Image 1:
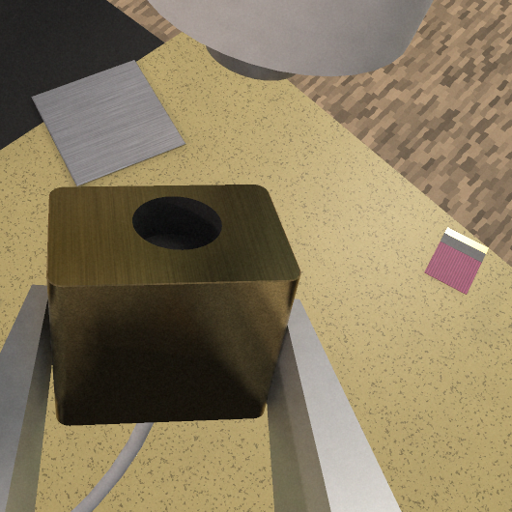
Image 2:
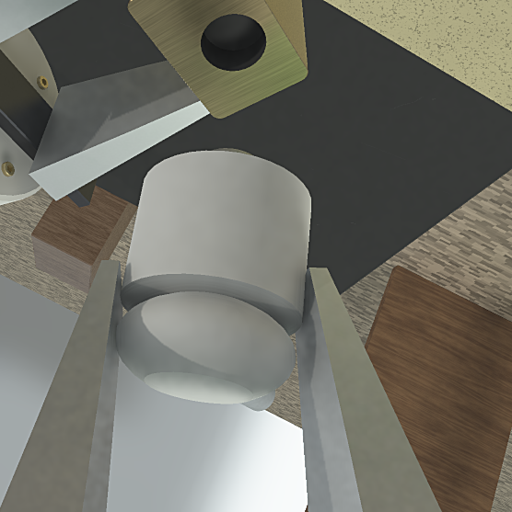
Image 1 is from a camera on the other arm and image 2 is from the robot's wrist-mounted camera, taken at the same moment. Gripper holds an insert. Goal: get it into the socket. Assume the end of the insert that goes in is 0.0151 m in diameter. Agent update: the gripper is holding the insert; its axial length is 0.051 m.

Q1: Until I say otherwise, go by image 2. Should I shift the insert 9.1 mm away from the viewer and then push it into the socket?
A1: Not yet. That move goes the wrong way. Tilt the insert's tail end 6 degrees to the right and 11 degrees toward the viewer, pivoting on its tip. Move the insert 9.1 mm toward the viewer. Then slide it straight in.
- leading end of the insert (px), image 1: [254, 49]
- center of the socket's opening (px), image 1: [177, 221]
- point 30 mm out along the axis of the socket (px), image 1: [192, 59]
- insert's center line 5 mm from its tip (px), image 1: [265, 17]
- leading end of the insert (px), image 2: [230, 167]
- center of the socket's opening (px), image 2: [233, 43]
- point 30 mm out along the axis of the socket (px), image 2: [231, 125]
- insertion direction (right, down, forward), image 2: [0.08, -0.80, 0.59]
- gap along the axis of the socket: 33.4 mm
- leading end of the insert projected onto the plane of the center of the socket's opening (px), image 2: [232, 74]
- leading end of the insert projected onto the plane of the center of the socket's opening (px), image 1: [224, 237]
